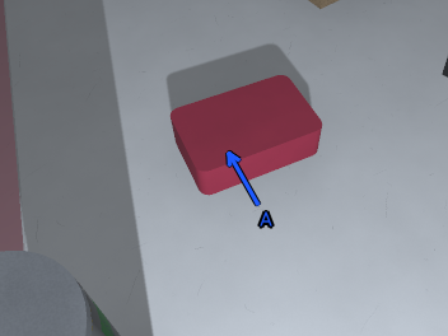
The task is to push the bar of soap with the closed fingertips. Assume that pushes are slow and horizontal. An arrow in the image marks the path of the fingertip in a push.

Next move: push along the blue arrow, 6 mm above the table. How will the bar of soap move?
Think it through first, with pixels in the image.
The push goes from [257, 203] to [229, 153].
In the image, it goes mostly up.
The center of mass is at [246, 132]. Projected to the push's height, it's at [246, 138].
The push's line passes left of the center of mass.
Pushing up, left of the center of mass, turns it clockwise.
Answer: It slides, and turns clockwise by about 15° (seen from above).
